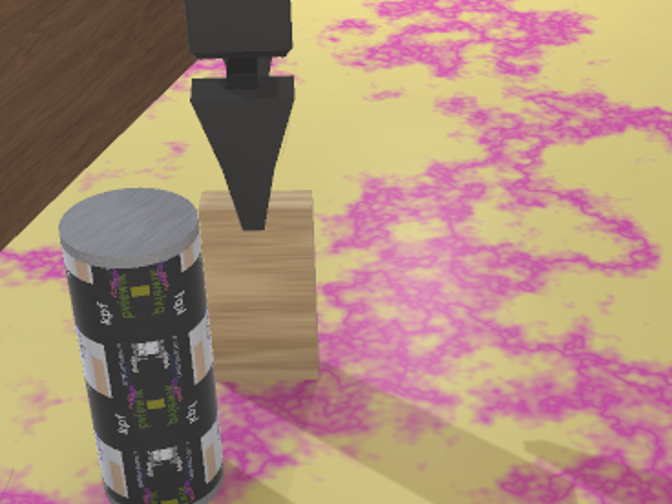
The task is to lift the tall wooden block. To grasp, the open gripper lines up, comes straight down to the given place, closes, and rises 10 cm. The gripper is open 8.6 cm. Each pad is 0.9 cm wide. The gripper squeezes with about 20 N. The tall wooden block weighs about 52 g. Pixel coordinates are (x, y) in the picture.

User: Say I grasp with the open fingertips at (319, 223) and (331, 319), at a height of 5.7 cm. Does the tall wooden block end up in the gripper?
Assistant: Yes
